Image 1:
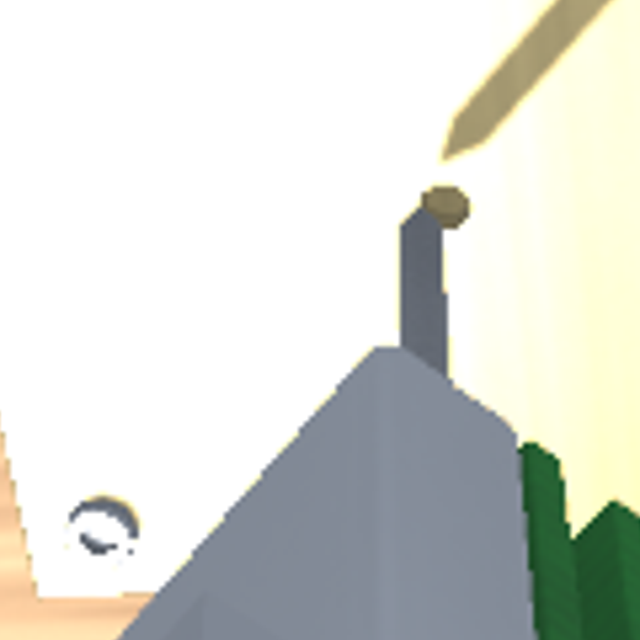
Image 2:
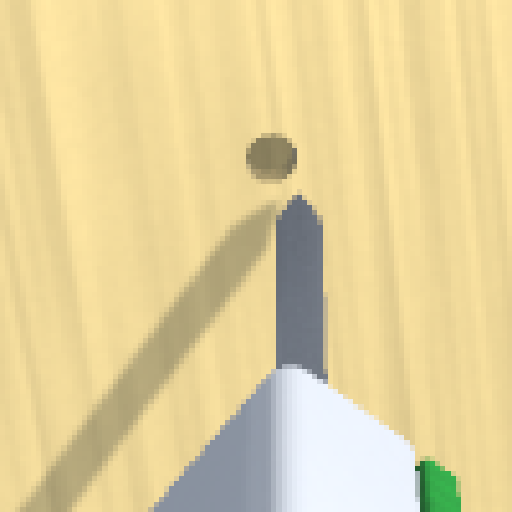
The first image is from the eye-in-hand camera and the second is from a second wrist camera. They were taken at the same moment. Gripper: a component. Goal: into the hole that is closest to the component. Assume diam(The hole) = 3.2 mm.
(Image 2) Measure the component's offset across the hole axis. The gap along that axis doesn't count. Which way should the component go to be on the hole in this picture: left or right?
left
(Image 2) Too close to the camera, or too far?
Too far.
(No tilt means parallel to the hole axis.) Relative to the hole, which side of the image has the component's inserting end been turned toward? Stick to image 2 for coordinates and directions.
Right
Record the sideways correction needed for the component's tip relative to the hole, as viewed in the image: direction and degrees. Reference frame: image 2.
Left, 7°
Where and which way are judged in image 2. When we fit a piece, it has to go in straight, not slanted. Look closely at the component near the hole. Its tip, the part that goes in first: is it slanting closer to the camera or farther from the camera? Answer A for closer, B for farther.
A
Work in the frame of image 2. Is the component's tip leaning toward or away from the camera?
It's leaning toward the camera.
